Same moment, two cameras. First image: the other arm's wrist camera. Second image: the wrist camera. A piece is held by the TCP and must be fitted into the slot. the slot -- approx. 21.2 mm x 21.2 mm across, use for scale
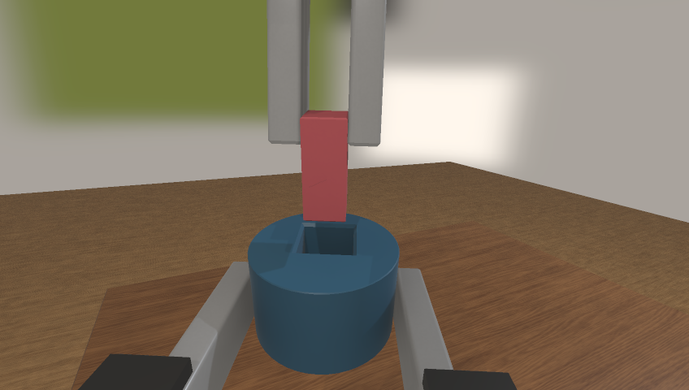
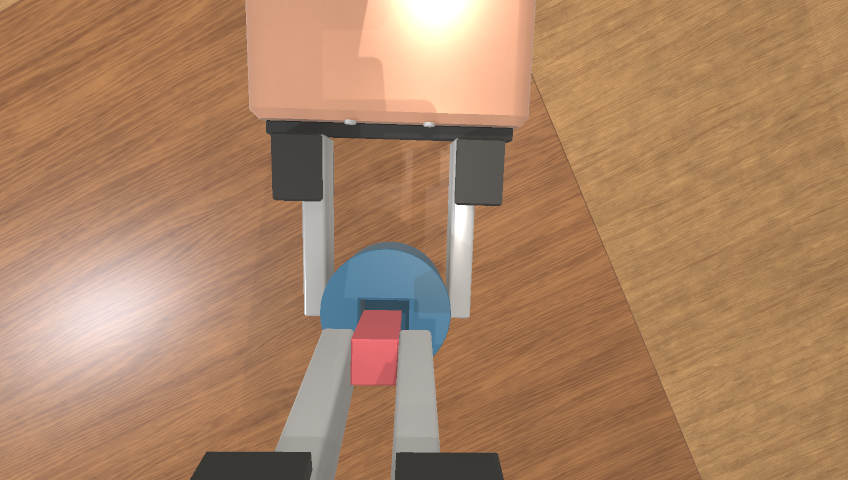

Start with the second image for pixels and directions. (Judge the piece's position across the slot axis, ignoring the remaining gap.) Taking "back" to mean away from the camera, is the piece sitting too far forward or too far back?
too far forward
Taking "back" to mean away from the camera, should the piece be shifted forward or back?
back
